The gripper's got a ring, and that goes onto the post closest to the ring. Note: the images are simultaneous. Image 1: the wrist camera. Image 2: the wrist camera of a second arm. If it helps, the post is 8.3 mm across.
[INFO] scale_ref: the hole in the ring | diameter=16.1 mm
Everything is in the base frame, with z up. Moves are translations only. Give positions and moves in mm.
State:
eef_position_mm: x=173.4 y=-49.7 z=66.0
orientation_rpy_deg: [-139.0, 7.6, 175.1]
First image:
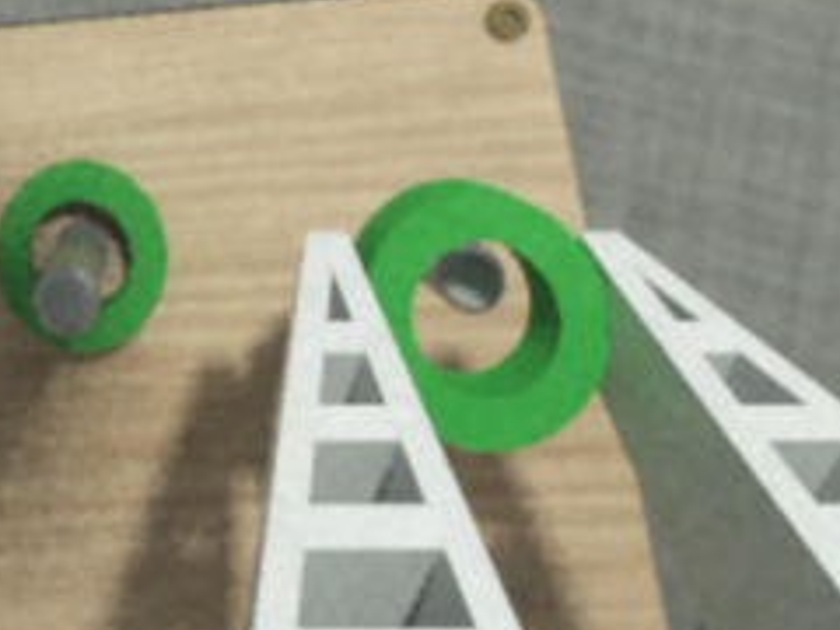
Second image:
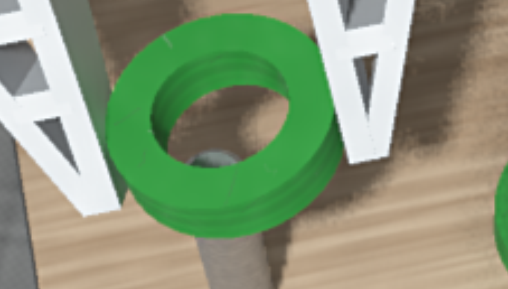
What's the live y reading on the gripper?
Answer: -49.7 mm
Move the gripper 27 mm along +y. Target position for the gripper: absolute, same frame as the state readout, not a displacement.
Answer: x=173.4 y=-22.7 z=66.0
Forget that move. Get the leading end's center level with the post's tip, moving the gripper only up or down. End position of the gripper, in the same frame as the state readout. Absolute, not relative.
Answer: x=173.4 y=-49.7 z=60.7
